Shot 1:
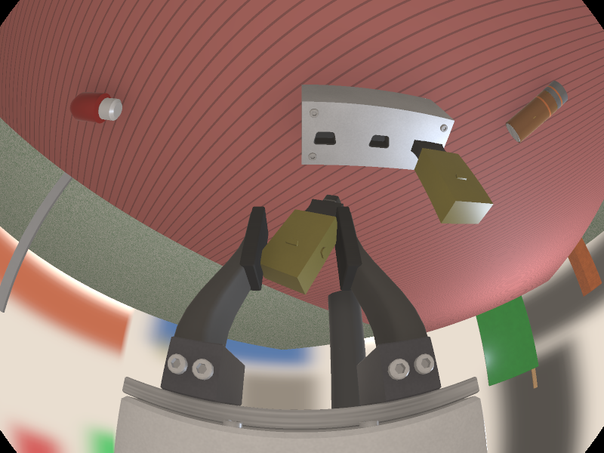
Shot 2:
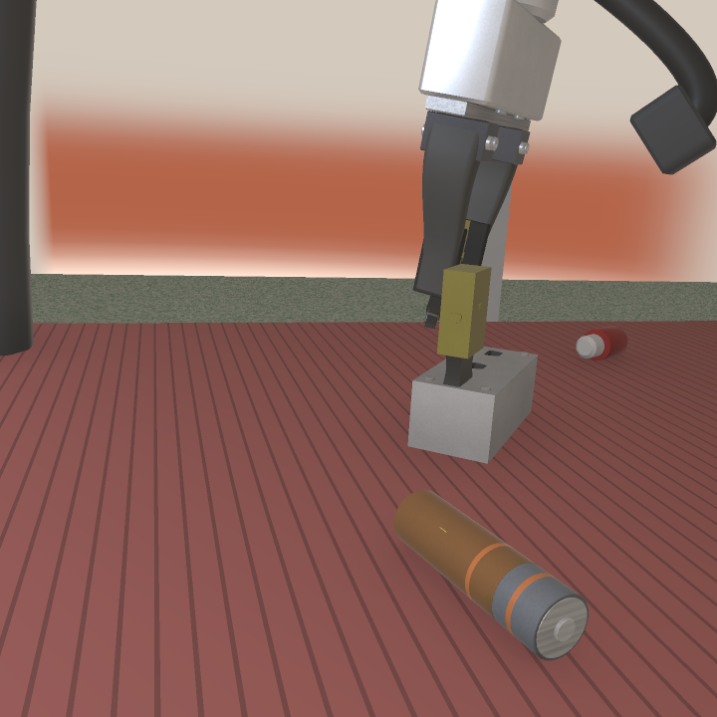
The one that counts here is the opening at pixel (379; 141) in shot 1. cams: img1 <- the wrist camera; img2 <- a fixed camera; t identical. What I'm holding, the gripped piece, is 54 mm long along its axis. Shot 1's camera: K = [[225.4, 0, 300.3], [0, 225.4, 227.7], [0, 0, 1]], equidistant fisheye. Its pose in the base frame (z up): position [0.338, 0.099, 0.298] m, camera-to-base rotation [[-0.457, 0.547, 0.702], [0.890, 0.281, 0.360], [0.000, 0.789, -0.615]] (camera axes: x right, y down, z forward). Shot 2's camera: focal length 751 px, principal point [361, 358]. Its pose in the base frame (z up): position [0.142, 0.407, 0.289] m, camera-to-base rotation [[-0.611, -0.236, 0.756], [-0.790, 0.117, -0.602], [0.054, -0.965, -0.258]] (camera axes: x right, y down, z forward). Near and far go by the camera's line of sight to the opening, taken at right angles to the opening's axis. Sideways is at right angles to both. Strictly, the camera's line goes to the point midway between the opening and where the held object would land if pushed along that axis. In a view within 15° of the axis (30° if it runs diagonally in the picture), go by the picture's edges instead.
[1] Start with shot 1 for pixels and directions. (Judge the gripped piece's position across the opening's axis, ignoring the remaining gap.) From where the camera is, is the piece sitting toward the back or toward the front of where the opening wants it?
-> back
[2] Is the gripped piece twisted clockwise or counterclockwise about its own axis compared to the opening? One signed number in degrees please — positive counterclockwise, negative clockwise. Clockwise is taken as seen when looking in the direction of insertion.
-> 16.9
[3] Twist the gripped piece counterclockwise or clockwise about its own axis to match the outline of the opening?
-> Clockwise
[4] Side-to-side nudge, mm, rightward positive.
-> 32.5 mm
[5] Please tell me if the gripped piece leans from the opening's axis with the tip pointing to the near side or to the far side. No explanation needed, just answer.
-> Far side
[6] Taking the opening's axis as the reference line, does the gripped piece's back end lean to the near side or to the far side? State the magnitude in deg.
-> Near side, 12.8 degrees
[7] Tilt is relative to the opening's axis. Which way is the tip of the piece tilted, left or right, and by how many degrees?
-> Right, 27.2 degrees
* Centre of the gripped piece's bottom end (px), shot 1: [333, 199]
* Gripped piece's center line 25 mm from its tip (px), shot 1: [311, 230]
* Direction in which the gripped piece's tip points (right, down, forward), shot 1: [0.50, -0.68, 0.54]
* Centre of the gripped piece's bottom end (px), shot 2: [430, 325]
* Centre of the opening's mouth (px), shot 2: [477, 366]
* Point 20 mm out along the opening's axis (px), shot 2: [481, 323]
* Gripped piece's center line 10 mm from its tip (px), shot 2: [434, 307]
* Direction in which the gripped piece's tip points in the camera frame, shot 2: [-0.27, 0.94, -0.21]
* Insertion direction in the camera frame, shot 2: [-0.05, 0.96, 0.26]
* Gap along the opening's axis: 10.4 mm
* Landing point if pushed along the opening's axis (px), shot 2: [428, 346]
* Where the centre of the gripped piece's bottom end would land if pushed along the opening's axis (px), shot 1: [331, 186]
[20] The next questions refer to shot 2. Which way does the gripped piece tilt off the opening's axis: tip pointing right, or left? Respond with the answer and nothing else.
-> Left
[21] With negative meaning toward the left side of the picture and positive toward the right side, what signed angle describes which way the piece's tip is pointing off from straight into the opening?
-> -9.0°
